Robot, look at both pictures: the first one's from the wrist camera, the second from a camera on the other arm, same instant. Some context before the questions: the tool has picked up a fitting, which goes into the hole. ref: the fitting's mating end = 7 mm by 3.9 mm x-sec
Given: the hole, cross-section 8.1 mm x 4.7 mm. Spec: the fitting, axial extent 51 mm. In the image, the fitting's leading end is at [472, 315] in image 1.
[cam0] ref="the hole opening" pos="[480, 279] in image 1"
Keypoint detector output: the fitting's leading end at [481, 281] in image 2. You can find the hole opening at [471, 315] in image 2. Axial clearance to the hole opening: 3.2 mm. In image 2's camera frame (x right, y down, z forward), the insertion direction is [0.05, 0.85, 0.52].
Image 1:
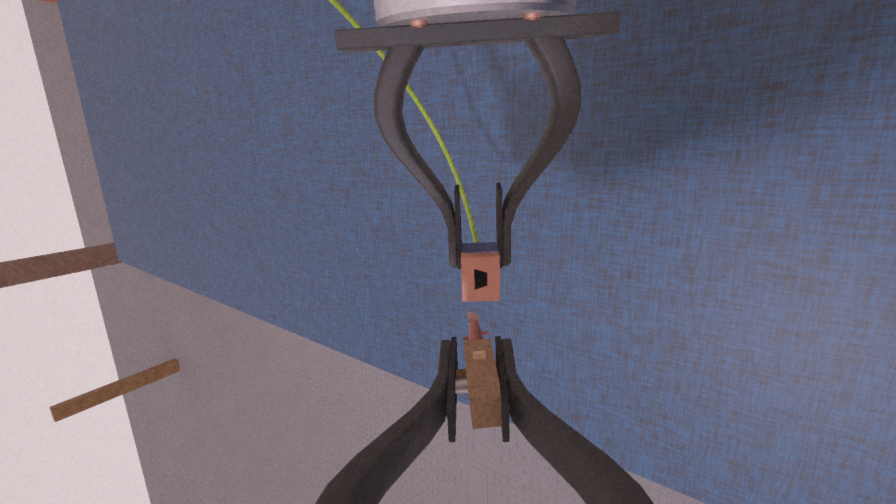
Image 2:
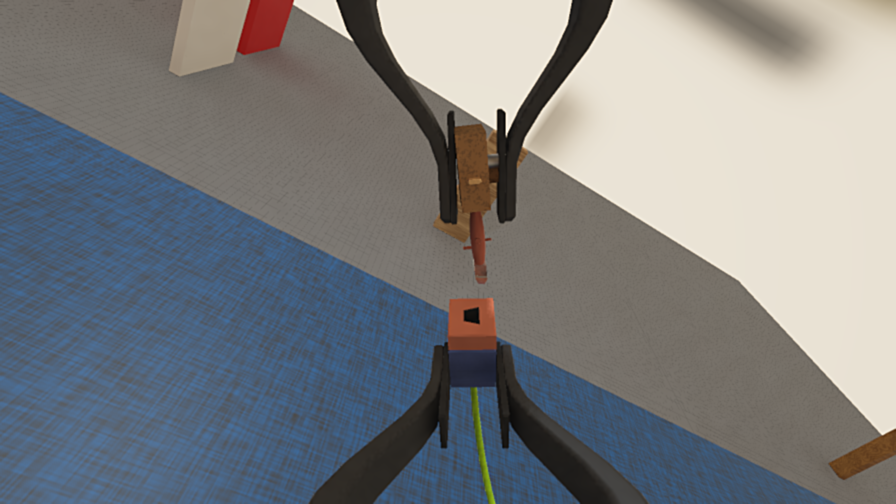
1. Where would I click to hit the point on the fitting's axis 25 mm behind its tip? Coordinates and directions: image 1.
[478, 352]

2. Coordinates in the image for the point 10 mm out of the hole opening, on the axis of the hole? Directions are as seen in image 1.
[481, 288]

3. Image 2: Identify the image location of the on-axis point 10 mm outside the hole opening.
[470, 290]

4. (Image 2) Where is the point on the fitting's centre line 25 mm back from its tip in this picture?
[475, 213]

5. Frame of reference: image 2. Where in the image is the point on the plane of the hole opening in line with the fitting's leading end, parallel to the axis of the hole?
[481, 289]

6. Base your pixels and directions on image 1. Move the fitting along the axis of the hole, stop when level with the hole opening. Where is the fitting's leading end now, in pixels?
[472, 312]

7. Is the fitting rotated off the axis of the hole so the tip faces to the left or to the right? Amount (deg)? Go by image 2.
4° right

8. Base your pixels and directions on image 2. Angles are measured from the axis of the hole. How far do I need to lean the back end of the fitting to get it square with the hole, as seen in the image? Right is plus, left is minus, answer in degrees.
4°

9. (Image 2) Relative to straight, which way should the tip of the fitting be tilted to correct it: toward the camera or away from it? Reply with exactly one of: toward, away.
away

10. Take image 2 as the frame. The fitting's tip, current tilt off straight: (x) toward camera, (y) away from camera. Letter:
x

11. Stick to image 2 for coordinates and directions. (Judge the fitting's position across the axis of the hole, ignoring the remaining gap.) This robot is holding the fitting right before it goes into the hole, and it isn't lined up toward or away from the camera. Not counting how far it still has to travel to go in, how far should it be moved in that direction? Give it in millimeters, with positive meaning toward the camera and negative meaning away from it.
+13.7 mm

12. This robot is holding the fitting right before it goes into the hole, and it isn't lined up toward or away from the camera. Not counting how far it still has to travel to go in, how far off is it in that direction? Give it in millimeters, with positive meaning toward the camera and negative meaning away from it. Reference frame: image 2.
-13.7 mm

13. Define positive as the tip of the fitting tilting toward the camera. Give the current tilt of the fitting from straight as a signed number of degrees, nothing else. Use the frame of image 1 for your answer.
6

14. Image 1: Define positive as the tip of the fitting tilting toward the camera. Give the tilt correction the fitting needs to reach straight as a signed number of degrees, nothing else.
-6
